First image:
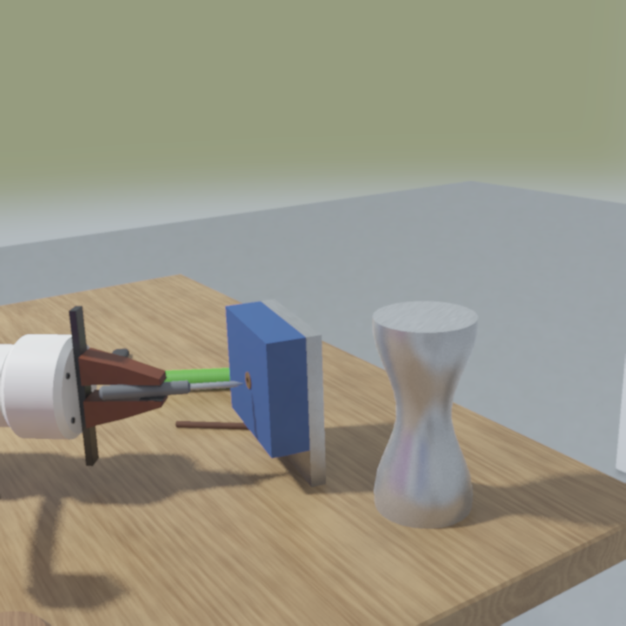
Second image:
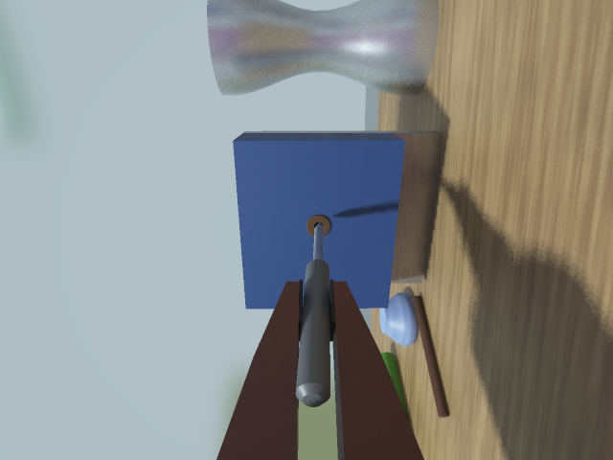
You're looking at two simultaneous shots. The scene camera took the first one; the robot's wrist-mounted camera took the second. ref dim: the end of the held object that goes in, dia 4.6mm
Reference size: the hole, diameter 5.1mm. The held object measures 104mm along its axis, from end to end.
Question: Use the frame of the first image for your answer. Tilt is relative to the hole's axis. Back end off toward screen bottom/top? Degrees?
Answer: Toward screen top, 6°
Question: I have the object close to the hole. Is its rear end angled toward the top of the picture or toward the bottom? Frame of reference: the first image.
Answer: Top
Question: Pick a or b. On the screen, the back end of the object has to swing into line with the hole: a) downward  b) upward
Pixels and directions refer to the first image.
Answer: a
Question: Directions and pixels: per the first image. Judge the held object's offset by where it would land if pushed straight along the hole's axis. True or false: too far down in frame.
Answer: True
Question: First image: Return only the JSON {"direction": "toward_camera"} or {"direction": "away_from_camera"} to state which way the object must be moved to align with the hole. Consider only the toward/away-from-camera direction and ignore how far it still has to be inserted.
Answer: {"direction": "away_from_camera"}
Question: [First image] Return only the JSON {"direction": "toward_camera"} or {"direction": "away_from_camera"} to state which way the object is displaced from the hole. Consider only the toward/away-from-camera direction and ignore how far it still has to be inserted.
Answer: {"direction": "toward_camera"}
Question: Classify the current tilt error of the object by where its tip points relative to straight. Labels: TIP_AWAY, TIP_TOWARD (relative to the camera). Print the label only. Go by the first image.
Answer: TIP_TOWARD
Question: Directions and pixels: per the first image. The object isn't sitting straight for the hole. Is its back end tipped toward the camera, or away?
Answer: Away
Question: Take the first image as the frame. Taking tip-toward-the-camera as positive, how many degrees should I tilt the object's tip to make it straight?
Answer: -6 degrees
